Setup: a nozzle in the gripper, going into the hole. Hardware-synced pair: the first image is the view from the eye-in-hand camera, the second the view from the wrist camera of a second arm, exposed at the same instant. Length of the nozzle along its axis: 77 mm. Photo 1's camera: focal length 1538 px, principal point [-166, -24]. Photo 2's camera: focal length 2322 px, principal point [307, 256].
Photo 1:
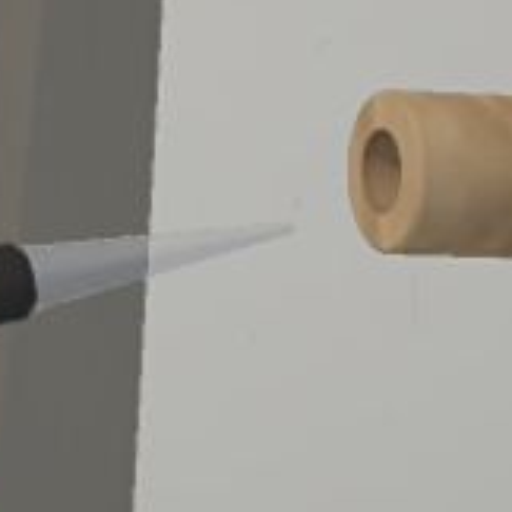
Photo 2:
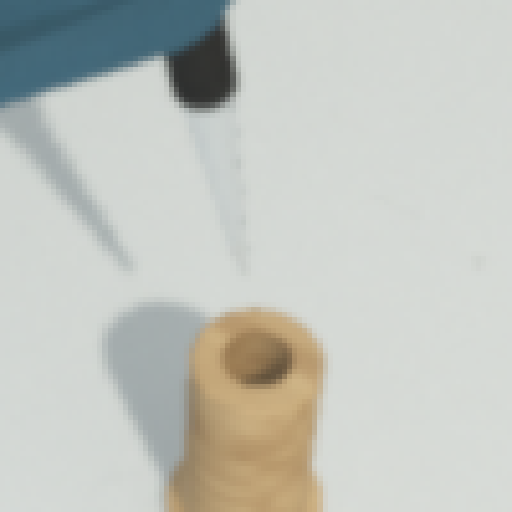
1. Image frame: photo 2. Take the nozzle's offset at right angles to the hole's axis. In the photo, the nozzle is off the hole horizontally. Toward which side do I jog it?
The right side
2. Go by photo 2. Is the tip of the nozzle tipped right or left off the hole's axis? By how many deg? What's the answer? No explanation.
Right, 11°
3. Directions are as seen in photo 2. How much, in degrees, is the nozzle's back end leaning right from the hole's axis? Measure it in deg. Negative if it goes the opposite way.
-11
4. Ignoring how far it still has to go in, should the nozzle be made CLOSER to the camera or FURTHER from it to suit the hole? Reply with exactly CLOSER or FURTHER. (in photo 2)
CLOSER
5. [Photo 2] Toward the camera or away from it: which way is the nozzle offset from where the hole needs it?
Away
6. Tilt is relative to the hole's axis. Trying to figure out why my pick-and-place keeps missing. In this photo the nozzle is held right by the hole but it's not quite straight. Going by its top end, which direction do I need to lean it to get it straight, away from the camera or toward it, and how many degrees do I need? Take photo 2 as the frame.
Toward the camera, 4°
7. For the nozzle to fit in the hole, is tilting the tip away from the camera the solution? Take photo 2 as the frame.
Yes
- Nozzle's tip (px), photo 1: [291, 227]
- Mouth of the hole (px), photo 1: [381, 171]
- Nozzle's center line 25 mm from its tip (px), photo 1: [55, 273]
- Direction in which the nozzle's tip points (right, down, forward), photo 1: [0.97, -0.15, 0.19]
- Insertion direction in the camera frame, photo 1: [0.99, 0.05, 0.11]
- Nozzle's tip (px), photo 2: [244, 273]
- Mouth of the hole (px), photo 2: [257, 359]
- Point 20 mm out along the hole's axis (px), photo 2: [267, 249]
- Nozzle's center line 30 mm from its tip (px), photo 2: [203, 79]
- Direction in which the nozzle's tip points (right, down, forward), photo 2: [0.13, 0.70, 0.70]
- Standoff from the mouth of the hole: 7 mm
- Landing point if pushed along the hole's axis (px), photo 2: [241, 312]
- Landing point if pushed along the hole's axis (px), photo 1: [362, 230]
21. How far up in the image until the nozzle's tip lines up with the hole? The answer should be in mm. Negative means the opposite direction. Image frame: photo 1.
6
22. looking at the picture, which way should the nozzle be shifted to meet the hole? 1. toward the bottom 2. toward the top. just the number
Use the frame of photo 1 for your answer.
2
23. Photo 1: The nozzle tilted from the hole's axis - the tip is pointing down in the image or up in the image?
Up
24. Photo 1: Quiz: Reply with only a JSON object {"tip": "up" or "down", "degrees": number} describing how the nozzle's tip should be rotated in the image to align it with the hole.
{"tip": "down", "degrees": 12}
